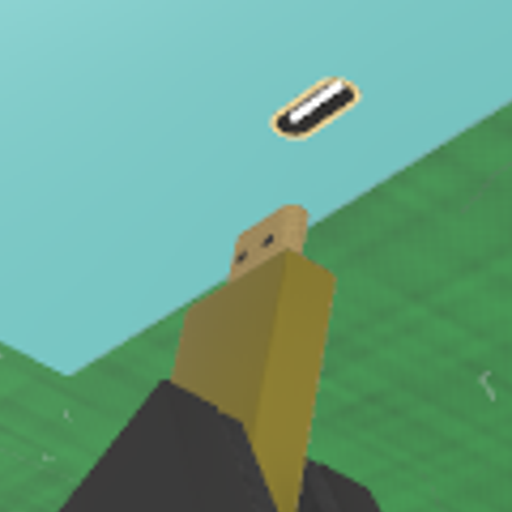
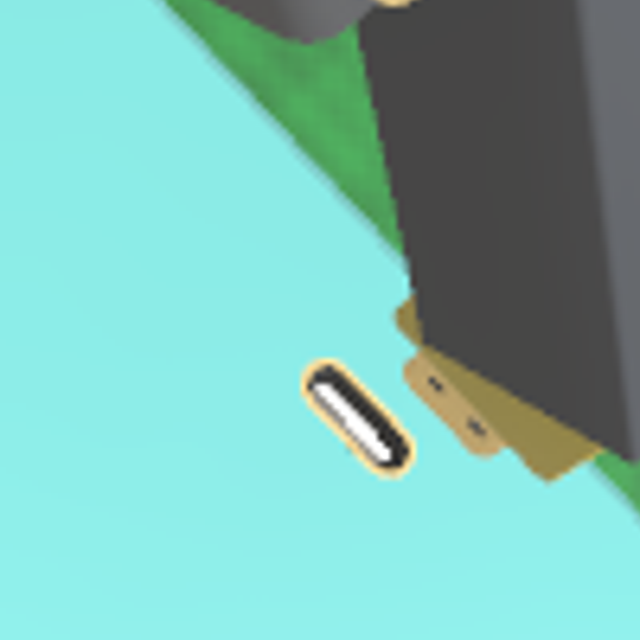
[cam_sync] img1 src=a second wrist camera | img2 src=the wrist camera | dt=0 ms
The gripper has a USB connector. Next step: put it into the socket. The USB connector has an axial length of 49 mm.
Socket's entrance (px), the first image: (314, 109)
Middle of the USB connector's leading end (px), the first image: (272, 225)
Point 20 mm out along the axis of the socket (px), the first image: (279, 293)
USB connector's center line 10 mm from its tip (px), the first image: (253, 320)
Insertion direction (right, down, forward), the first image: [0.29, -0.81, 0.51]
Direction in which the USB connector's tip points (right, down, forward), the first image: [0.29, -0.81, 0.51]
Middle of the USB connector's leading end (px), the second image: (450, 407)
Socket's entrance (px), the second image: (358, 418)
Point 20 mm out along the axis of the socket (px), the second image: (466, 334)
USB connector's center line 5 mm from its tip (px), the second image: (479, 387)
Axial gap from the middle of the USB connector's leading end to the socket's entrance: 11.3 mm
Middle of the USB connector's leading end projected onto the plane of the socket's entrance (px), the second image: (390, 451)
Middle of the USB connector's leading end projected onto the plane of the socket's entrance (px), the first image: (292, 125)
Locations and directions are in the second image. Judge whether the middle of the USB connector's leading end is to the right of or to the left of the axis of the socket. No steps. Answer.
Right
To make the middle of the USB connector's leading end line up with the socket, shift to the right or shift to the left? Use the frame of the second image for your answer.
Left
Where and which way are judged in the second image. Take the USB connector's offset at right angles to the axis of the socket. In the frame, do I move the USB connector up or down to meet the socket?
up
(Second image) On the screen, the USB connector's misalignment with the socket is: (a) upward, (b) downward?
(b) downward
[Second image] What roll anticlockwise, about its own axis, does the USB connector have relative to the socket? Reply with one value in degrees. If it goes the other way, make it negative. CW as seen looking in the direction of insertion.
0
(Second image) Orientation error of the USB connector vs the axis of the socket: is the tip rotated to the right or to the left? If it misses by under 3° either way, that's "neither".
neither
